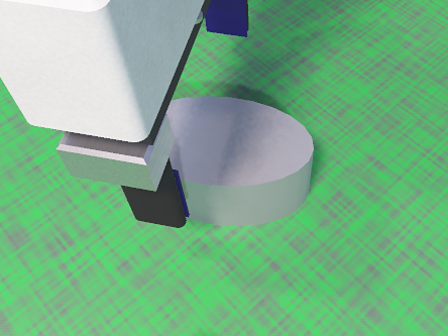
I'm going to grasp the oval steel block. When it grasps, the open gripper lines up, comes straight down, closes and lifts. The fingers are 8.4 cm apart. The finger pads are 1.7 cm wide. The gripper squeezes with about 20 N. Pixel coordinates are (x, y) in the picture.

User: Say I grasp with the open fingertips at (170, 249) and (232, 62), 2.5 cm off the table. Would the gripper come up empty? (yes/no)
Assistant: no
